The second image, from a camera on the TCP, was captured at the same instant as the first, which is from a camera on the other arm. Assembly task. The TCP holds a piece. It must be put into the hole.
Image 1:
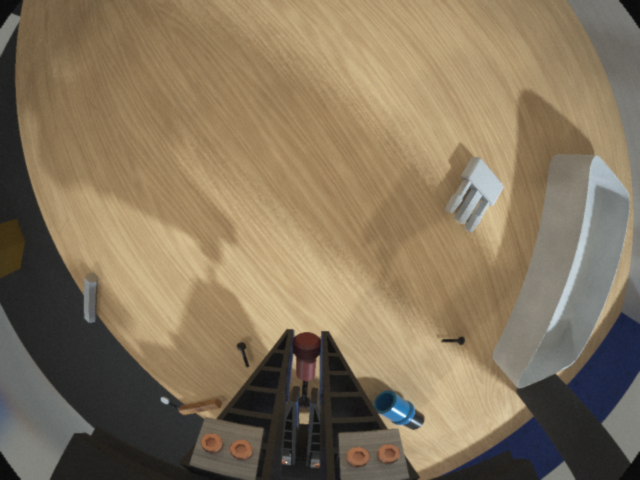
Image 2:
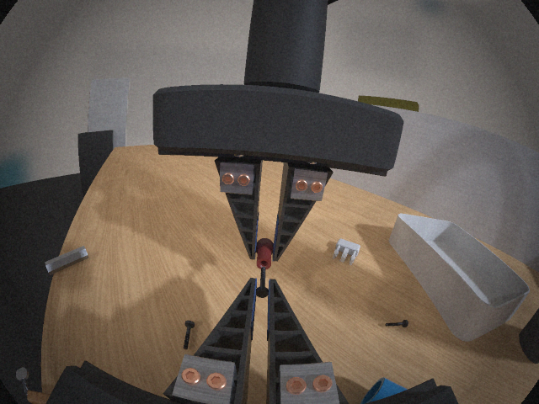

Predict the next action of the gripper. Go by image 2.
It's lined up and straight, so push it straight in.
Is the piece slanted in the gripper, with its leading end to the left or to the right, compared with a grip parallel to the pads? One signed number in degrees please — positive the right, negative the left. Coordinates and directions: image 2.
0
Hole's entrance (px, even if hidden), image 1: (305, 374)
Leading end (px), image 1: (305, 379)
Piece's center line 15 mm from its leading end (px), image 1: (304, 396)
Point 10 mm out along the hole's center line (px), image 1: (305, 386)
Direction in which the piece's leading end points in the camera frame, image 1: [0.07, -0.96, -0.26]
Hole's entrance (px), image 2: (263, 264)
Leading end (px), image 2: (263, 268)
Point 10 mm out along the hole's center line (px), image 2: (263, 274)
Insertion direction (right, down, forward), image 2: [0.01, -0.35, 0.94]
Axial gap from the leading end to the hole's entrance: 4 mm
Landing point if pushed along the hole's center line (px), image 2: (263, 264)
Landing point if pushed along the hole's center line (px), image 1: (305, 374)
